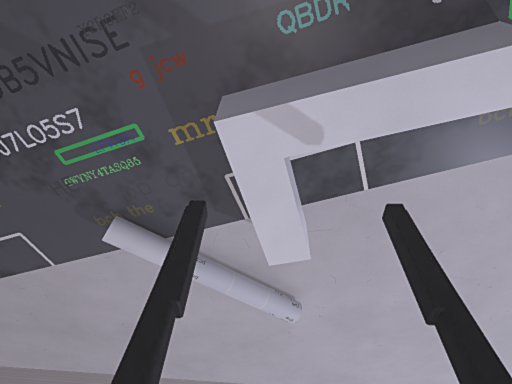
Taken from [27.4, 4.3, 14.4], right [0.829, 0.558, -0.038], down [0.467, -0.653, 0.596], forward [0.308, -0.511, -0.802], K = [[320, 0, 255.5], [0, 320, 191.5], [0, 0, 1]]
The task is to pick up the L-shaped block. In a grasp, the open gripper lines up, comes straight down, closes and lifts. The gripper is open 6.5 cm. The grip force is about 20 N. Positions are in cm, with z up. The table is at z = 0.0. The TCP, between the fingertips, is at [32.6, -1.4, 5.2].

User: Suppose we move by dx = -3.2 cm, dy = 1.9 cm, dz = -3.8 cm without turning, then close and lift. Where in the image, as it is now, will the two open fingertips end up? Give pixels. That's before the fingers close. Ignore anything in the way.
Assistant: [174, 84] and [335, 85]

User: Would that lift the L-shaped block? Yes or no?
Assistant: No

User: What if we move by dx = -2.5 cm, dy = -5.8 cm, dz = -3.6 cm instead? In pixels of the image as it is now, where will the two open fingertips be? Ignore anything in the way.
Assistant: [124, 211] and [246, 214]

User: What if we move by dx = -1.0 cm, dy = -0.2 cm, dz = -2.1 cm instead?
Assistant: [191, 169] and [348, 171]
